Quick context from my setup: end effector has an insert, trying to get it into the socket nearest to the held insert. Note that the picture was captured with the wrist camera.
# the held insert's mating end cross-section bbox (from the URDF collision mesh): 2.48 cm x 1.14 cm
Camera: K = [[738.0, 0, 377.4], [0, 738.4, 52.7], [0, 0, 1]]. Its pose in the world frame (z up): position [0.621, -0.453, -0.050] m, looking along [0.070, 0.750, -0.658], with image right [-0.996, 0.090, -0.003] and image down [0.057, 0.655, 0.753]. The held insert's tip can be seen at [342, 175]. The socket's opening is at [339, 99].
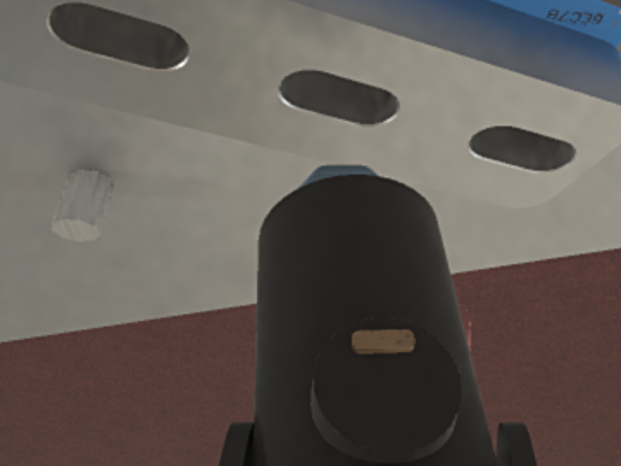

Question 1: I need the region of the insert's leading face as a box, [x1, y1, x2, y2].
[311, 165, 373, 186]
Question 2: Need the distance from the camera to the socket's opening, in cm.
17.0 cm
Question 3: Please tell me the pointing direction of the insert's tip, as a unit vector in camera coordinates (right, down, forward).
[-0.11, -0.55, 0.83]
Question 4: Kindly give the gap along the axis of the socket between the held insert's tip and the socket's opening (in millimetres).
24.4 mm
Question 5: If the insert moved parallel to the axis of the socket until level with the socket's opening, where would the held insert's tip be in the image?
[346, 81]
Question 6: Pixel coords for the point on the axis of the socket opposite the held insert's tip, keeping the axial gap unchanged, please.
[335, 193]
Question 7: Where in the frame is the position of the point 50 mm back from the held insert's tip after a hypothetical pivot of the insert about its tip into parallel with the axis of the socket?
[331, 452]
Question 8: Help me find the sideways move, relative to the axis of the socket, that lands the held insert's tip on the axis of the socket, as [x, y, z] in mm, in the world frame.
[2.4, 6.5, 0.0]
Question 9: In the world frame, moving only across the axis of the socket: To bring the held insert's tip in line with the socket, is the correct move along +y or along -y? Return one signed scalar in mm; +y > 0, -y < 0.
6.5
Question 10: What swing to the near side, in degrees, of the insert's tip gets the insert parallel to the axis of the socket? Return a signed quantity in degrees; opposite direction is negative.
16
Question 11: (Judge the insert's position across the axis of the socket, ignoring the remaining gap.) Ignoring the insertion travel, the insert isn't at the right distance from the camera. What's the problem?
It's too close to the camera.
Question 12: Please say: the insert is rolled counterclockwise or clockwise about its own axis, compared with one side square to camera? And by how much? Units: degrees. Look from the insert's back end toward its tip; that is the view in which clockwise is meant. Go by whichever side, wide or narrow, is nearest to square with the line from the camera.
Clockwise, 9°
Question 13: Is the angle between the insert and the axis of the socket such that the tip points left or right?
Left
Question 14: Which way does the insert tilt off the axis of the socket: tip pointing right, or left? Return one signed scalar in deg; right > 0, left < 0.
-6
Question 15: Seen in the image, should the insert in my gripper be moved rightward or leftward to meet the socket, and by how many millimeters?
Leftward, 1.4 mm
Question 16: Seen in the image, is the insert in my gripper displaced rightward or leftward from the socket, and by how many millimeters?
Rightward, 1.4 mm
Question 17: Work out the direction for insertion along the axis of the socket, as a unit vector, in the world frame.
[0.00, 0.00, -1.00]
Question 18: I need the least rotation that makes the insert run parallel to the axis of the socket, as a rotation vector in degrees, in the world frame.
[-15, 8, 0]
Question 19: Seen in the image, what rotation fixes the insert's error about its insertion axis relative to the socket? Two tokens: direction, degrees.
clockwise 18
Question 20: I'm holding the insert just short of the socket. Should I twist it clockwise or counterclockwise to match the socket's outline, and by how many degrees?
Clockwise, 18 degrees.
